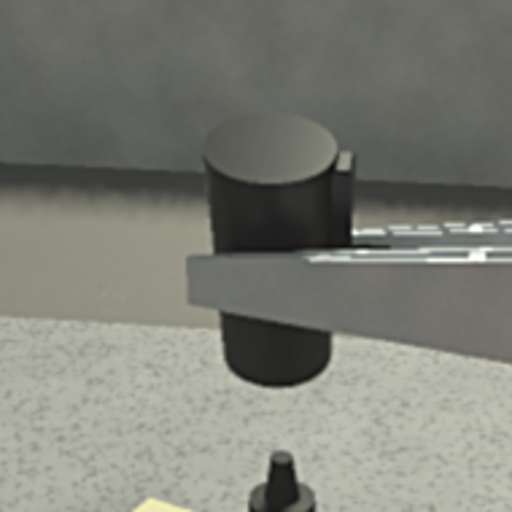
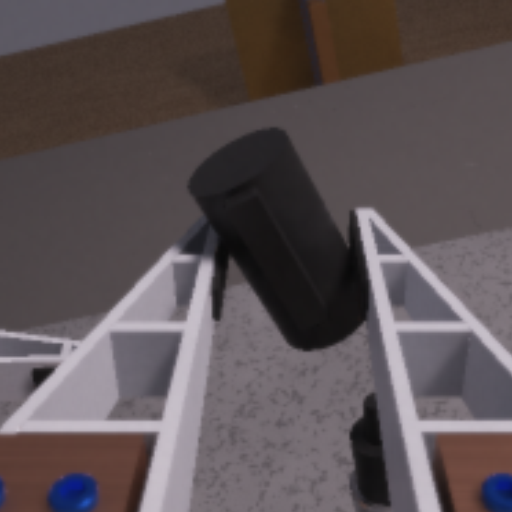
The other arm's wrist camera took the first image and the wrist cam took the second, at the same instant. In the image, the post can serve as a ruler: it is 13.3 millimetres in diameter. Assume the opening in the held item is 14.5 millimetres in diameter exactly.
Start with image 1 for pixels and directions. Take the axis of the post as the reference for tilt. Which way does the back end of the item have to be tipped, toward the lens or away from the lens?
Away from the lens
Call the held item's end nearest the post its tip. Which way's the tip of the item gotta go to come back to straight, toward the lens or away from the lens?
Toward
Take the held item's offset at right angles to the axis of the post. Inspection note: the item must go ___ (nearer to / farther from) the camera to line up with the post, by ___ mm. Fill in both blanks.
Farther from, 4.8 mm
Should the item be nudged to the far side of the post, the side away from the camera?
Yes
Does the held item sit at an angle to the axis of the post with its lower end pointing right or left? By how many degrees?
right, 1 degree
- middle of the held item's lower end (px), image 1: (277, 353)
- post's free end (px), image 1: (281, 456)
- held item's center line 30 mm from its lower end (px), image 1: (270, 161)
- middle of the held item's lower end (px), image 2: (328, 315)
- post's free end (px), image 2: (374, 400)
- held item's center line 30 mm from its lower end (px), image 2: (243, 171)
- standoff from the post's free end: 20.8 mm
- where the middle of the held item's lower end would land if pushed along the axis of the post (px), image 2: (348, 406)
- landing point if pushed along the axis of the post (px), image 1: (279, 471)
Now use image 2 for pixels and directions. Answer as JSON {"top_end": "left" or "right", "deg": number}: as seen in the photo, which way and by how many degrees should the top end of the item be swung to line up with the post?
{"top_end": "right", "deg": 15}
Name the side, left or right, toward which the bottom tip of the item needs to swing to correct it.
left
